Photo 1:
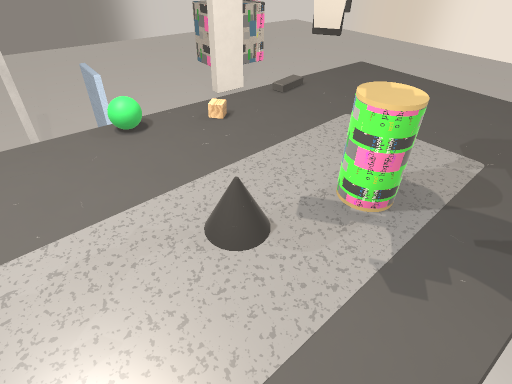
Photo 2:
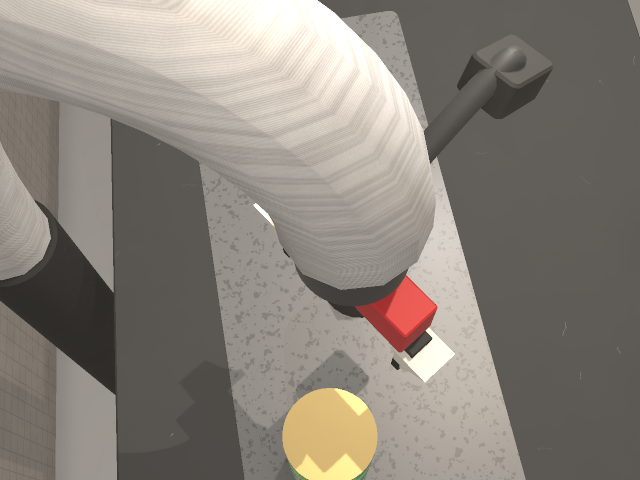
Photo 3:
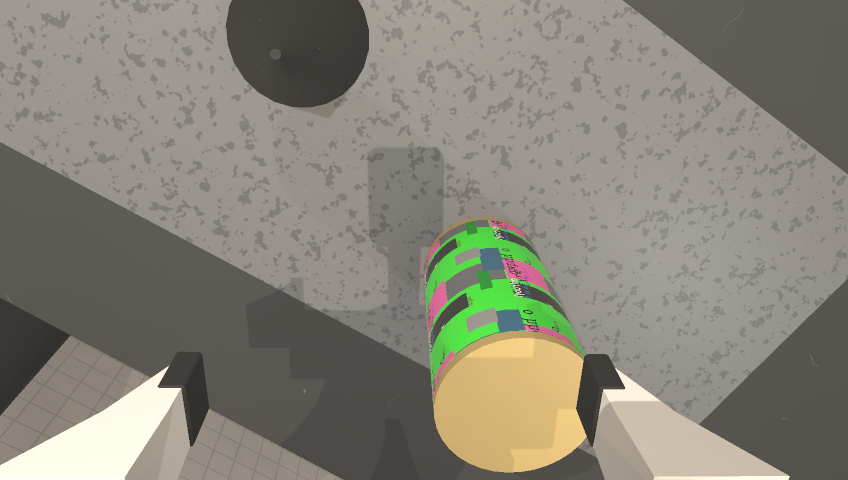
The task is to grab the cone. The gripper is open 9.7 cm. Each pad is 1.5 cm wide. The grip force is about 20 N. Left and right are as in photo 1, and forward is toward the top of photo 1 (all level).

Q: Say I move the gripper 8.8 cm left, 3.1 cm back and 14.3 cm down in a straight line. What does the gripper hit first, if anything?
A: Nothing
